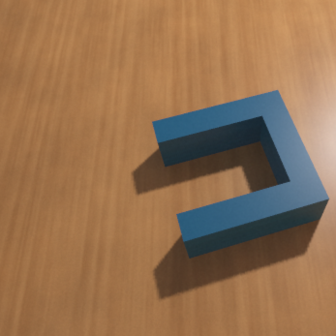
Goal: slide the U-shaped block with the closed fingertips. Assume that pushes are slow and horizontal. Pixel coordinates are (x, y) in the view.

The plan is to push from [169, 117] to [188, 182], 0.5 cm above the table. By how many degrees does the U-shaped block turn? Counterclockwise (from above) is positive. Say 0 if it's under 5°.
33

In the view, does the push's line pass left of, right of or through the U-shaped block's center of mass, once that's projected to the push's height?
Left of it

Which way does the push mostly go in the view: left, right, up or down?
down
